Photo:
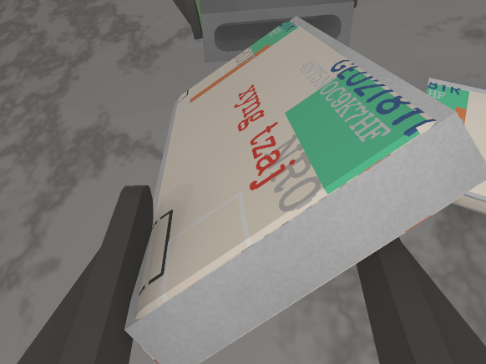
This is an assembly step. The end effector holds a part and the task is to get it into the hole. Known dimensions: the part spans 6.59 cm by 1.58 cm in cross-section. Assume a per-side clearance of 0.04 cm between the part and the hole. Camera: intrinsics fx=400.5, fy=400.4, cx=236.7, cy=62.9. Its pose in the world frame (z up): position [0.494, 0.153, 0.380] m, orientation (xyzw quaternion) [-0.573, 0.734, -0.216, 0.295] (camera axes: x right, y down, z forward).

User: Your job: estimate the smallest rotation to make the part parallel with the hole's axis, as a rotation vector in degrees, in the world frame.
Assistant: [0, -17, -2]

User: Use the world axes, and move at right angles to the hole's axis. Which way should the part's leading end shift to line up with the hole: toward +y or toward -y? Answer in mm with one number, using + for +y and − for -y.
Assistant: -22.5

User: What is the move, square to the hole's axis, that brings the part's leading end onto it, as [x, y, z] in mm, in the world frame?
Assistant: [-1.3, -22.5, -4.7]

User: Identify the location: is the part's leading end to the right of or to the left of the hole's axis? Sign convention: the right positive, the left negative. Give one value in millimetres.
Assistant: -22.0

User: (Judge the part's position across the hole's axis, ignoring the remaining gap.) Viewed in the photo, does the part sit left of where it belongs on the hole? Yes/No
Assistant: Yes

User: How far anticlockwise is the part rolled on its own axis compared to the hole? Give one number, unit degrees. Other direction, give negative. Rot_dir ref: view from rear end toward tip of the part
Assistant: 31.6

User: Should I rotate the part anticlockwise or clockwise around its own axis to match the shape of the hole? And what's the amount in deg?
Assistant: clockwise, 31.6°

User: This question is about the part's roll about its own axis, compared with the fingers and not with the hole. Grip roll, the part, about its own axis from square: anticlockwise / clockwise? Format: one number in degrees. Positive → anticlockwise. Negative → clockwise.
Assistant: 33.5

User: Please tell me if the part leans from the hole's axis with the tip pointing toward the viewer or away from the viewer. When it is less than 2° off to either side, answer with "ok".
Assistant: away

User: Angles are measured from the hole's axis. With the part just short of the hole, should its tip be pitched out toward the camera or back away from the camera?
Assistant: Out toward the camera

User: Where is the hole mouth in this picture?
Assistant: (278, 33)

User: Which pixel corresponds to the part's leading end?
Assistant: (242, 72)

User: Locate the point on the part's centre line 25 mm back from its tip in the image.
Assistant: (248, 90)

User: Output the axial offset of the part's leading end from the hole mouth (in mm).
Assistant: 34.4 mm

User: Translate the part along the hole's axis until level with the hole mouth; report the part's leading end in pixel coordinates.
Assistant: (234, 36)

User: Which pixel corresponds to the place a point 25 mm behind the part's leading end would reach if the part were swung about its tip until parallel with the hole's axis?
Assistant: (250, 107)
